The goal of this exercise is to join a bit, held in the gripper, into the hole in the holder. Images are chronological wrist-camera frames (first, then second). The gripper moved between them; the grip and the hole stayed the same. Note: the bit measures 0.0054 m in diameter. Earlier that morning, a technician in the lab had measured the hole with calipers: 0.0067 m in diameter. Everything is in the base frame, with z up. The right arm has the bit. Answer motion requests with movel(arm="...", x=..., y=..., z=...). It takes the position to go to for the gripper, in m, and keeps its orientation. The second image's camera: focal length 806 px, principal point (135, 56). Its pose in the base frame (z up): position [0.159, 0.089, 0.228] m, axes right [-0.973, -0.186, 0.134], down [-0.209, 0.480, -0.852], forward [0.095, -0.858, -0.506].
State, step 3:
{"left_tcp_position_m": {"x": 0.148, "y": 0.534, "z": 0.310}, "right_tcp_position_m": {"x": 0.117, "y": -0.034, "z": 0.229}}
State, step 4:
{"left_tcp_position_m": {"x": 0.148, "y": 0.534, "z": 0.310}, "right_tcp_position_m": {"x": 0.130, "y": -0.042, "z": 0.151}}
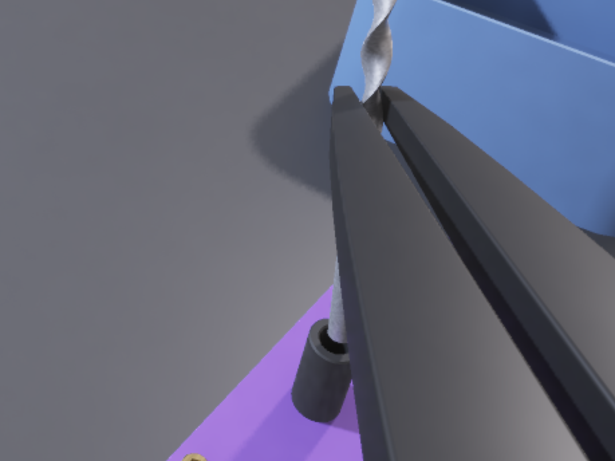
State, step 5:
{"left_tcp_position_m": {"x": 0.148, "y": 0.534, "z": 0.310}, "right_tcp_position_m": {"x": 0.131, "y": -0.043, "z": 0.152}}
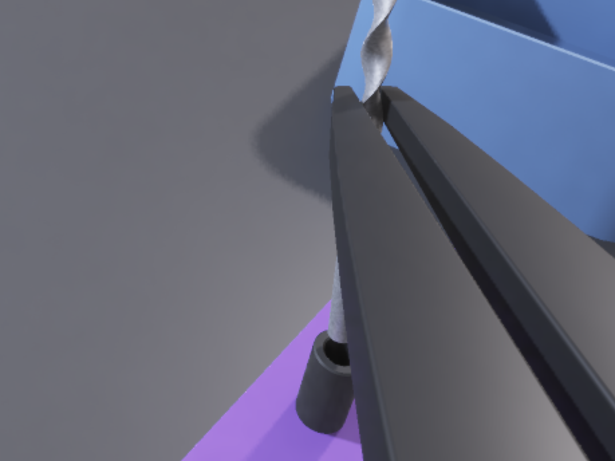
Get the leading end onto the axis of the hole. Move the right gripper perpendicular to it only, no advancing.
movel(arm="right", x=0.130, y=-0.042, z=0.152)
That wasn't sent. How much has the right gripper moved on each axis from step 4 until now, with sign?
{"x": 0.001, "y": -0.001, "z": 0.001}
